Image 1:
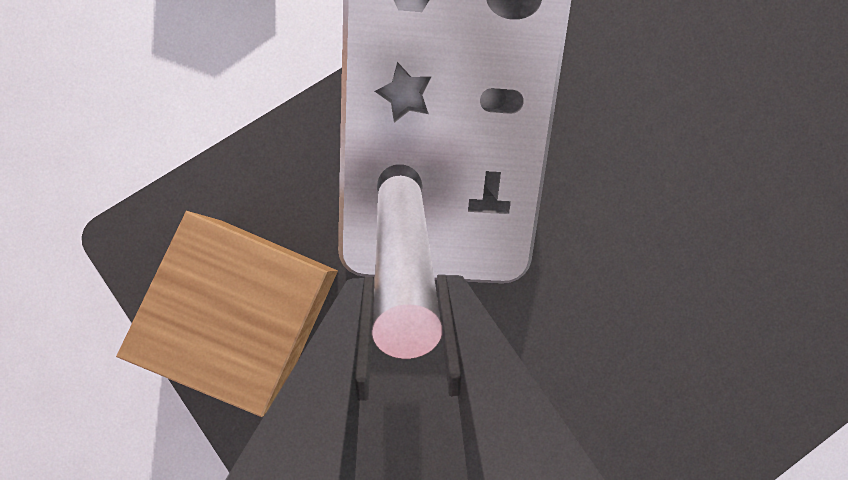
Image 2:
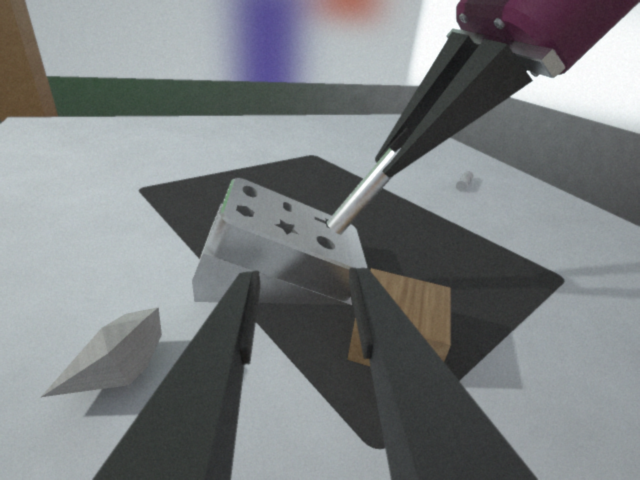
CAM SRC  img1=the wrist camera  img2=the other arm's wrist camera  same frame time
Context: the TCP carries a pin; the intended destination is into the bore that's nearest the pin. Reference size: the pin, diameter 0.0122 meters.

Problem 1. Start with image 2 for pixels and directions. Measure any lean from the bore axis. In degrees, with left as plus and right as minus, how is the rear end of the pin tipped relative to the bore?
-9.5°
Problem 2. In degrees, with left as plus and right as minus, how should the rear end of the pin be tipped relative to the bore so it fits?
+9.5°
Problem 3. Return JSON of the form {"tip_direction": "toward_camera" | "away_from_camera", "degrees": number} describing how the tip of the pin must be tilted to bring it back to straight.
{"tip_direction": "away_from_camera", "degrees": 5.5}
